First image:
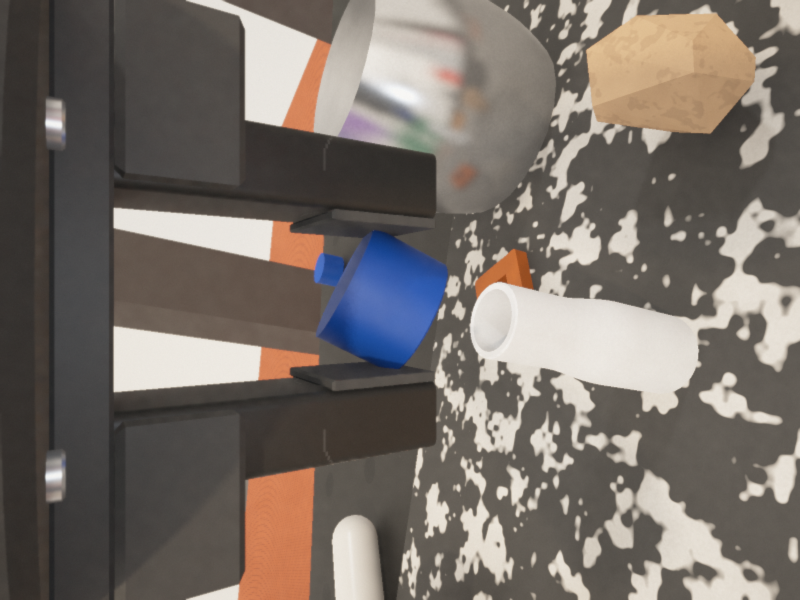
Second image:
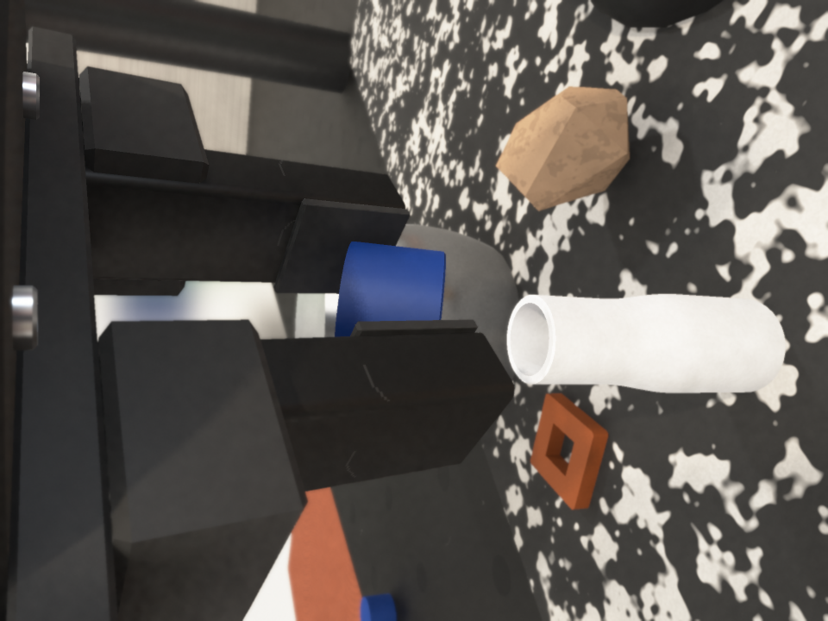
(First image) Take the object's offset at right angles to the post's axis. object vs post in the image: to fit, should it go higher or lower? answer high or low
high
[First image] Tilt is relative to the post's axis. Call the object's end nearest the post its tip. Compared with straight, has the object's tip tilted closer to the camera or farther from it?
Closer to the camera.
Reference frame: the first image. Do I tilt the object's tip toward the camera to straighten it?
No.
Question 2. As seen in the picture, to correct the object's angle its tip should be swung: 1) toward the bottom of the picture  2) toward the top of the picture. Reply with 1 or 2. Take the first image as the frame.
2
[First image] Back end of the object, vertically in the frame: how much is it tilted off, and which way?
16°, up
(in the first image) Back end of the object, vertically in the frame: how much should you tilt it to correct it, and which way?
16°, down
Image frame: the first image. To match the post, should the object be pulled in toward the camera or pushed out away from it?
Pushed out
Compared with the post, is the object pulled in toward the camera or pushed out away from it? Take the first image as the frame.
Pulled in
